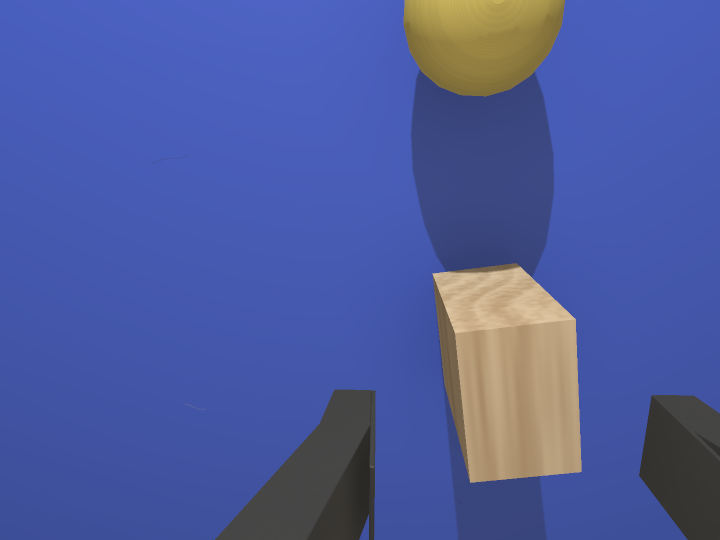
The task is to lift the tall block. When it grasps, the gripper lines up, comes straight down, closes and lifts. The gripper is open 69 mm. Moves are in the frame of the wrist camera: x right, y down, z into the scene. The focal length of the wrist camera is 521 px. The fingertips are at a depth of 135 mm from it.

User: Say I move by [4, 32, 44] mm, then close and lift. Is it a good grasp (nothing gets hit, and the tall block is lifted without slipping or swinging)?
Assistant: No

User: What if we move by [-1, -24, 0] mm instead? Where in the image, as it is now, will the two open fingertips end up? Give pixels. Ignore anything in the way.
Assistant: [371, 336] and [640, 340]

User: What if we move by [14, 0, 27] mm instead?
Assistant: [415, 403] and [640, 407]
